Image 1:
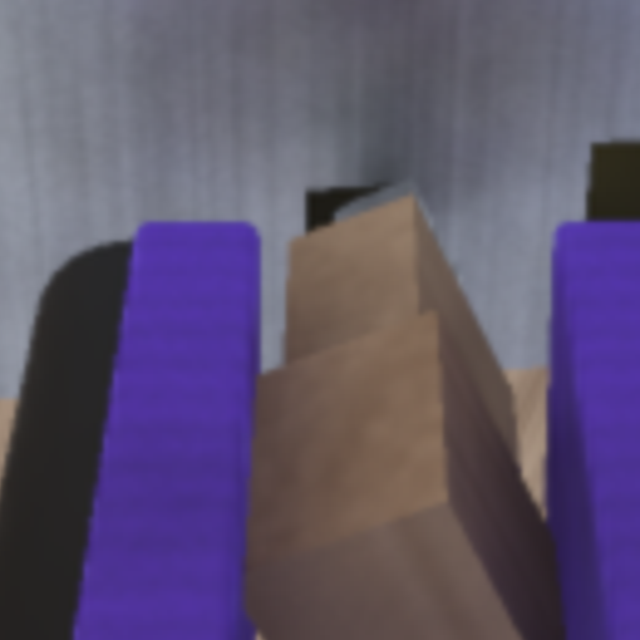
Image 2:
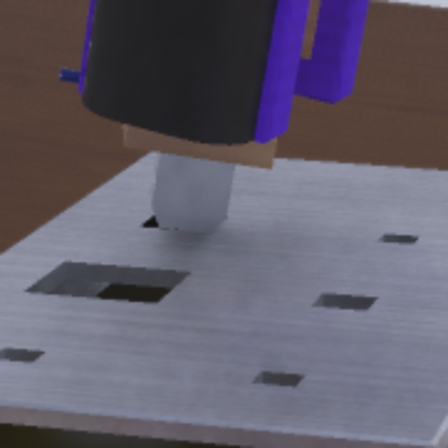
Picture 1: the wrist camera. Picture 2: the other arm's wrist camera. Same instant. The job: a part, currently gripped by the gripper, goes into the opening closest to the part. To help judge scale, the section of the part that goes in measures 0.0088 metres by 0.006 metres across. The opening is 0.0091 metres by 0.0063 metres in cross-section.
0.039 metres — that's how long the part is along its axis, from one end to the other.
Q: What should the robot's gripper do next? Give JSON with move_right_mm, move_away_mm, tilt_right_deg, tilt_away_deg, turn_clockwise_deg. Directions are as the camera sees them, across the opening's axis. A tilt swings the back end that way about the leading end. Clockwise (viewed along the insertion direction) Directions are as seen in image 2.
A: {"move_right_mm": -0.1, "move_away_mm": 3.8, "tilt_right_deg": -12, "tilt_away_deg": 0, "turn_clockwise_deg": 24}
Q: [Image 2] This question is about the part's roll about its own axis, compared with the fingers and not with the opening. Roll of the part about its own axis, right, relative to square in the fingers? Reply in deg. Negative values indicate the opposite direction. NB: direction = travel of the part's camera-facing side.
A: 24
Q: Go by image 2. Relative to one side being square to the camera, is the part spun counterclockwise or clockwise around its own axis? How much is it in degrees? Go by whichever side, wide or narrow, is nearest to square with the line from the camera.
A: counterclockwise, 5 degrees
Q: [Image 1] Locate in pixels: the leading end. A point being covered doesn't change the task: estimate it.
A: (398, 223)
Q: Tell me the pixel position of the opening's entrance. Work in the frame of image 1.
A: (349, 232)
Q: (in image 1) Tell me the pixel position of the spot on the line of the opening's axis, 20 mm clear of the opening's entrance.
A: (372, 478)
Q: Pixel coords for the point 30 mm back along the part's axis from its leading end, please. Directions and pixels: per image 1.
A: (410, 553)
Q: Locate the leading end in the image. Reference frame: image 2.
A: (184, 225)
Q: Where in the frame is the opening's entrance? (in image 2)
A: (183, 221)
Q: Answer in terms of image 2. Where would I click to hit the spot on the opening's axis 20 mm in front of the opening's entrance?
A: (174, 61)
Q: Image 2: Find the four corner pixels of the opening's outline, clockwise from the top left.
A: (138, 226), (158, 211), (228, 217), (209, 232)
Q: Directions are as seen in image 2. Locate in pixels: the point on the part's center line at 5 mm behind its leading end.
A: (191, 185)
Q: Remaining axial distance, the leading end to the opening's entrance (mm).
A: 0.8 mm
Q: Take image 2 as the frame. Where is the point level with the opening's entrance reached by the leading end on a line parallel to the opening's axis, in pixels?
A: (185, 231)
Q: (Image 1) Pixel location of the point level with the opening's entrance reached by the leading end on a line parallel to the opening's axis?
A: (397, 214)
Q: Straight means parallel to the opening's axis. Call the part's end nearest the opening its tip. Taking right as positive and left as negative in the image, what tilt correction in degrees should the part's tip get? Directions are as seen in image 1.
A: -3°
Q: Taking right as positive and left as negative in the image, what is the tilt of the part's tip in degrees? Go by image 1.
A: 3°
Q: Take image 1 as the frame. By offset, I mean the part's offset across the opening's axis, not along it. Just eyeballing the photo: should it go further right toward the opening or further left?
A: It should go further left.
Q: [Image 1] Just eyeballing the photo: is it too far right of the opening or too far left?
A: It's too far right.
